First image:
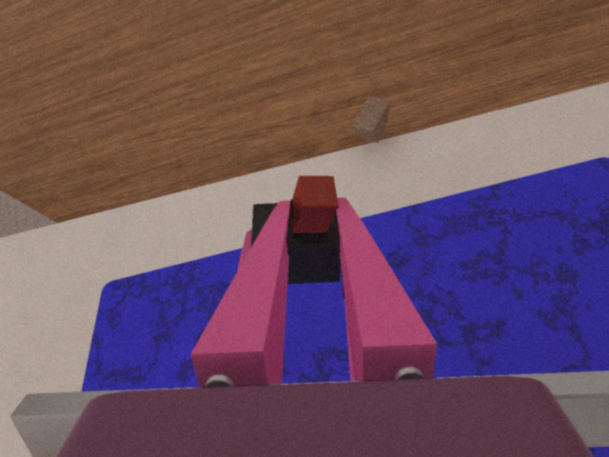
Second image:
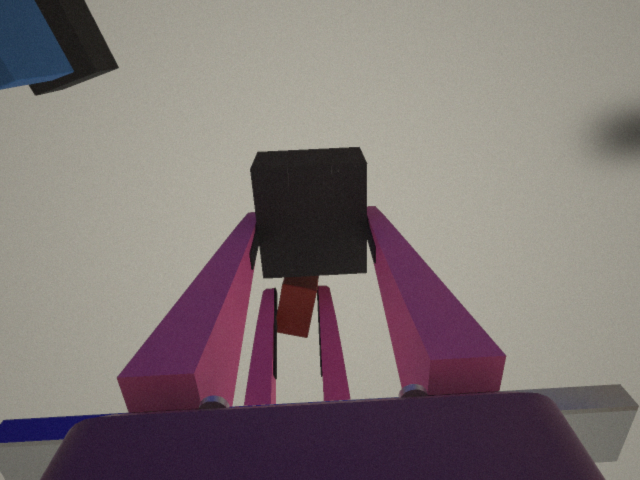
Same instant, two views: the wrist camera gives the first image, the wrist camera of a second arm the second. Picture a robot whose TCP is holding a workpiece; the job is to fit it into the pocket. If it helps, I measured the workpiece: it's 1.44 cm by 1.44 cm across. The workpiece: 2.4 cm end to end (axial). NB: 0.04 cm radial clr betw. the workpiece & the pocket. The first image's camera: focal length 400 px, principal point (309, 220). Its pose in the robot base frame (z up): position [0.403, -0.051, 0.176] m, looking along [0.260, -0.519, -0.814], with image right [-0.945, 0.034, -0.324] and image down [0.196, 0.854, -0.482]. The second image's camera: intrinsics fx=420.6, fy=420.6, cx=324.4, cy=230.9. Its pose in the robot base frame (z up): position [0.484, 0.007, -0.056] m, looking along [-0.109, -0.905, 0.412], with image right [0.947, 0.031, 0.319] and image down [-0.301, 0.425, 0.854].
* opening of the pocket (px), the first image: (310, 223)
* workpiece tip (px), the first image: (308, 218)
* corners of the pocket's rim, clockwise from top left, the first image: (293, 210), (325, 208), (327, 236), (293, 238)
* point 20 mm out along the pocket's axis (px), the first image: (307, 198)
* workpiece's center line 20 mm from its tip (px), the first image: (316, 195)
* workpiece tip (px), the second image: (301, 279)
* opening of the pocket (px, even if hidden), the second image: (298, 263)
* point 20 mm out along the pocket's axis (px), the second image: (301, 303)
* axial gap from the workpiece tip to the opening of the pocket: 7 mm
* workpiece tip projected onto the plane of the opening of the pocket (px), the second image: (300, 265)
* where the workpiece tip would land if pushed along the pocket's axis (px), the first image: (308, 226)
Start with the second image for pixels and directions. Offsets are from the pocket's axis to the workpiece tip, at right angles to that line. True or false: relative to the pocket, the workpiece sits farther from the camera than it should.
False
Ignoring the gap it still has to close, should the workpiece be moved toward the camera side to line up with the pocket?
No
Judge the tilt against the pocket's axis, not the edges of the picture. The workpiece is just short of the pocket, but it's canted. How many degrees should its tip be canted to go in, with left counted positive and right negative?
+13°
